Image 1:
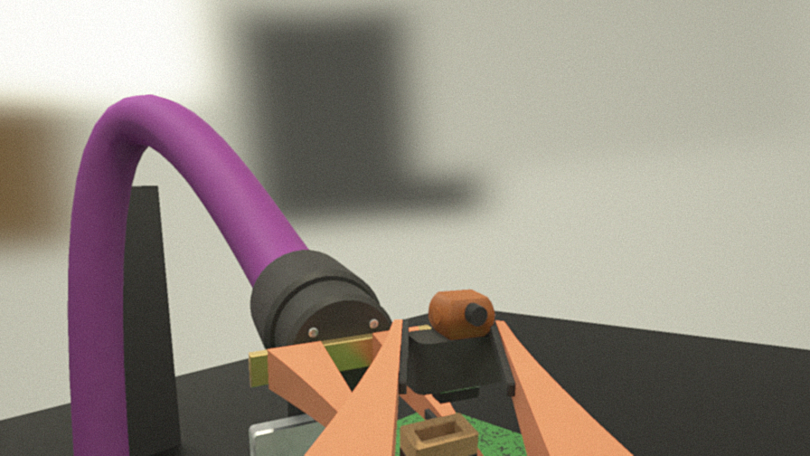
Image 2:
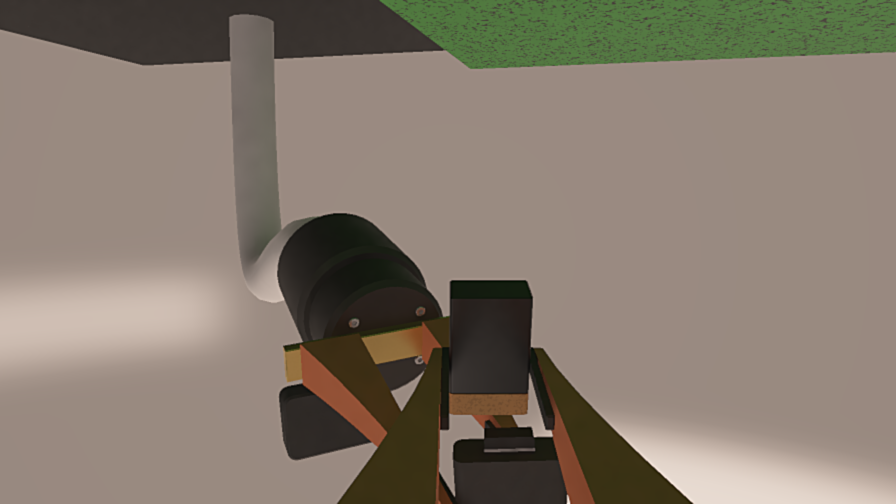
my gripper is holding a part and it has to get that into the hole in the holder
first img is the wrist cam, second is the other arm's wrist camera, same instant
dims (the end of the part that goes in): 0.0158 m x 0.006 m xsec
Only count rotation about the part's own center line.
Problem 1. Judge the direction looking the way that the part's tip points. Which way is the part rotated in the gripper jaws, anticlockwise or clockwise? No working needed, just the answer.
anticlockwise

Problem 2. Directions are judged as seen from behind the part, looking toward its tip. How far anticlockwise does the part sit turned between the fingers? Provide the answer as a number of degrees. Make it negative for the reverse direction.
27

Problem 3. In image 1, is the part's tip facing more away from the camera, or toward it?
away
